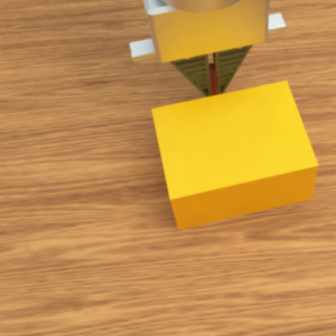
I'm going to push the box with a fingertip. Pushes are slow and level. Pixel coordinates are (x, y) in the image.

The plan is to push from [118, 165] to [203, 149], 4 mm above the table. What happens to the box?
It slides, and turns clockwise by about 25° (seen from above).
